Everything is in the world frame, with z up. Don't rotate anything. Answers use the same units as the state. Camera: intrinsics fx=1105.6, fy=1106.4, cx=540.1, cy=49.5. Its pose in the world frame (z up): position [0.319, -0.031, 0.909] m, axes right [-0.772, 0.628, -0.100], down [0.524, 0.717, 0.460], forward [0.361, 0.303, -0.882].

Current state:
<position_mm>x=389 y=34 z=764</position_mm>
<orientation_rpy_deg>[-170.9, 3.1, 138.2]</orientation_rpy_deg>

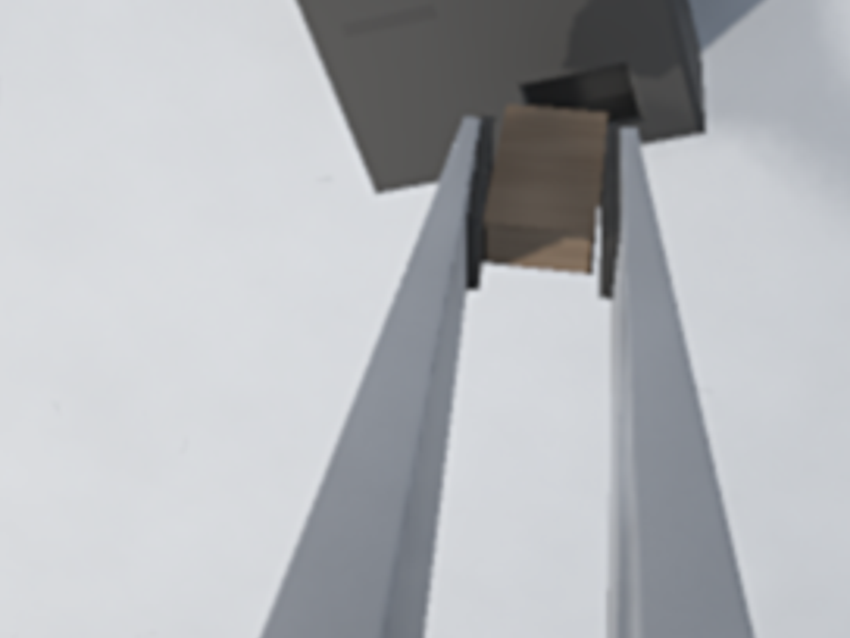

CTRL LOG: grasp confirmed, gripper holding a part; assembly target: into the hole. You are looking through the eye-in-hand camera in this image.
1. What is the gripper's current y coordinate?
34

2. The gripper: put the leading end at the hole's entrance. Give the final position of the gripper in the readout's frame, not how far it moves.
x=386 y=37 z=755

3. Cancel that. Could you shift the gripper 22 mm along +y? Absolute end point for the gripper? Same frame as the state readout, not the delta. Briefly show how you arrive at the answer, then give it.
Now at x=389 y=34 z=764
Move by x=0 y=22 z=0
x: 389 + 0 = 389
y: 34 + 22 = 56
z: 764 + 0 = 764
Answer: x=389 y=56 z=764
